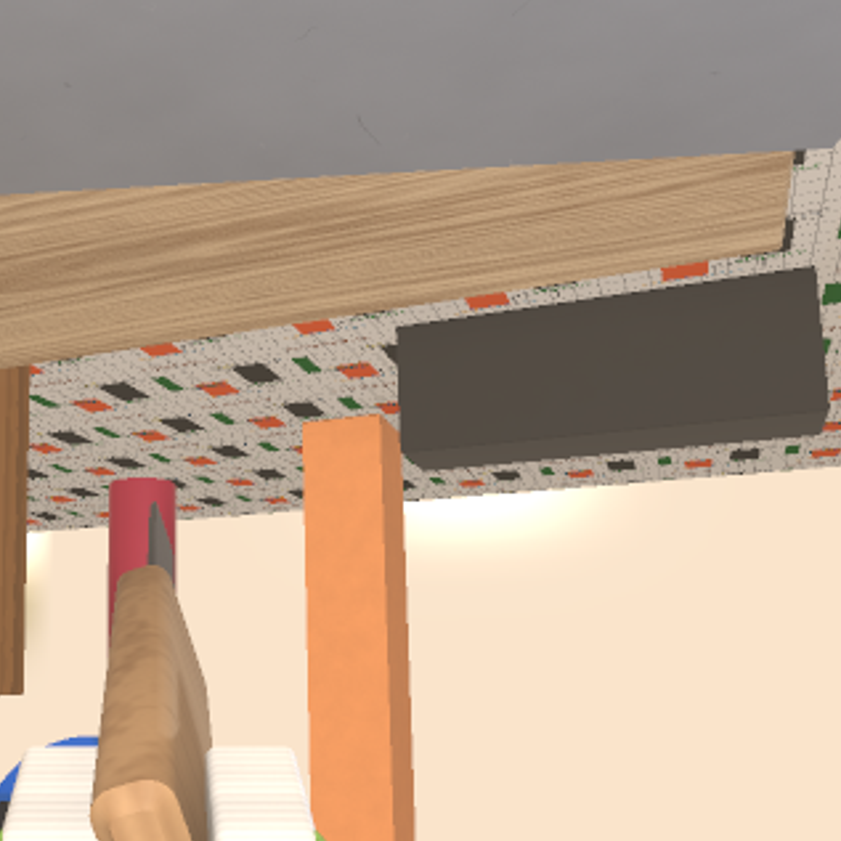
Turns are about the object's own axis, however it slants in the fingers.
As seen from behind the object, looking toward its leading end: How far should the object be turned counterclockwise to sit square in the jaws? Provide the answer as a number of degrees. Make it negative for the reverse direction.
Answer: -18
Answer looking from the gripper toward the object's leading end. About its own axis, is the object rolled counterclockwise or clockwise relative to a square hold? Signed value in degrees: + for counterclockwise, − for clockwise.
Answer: 18
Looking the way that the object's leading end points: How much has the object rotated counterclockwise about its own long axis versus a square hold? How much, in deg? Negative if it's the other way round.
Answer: 18
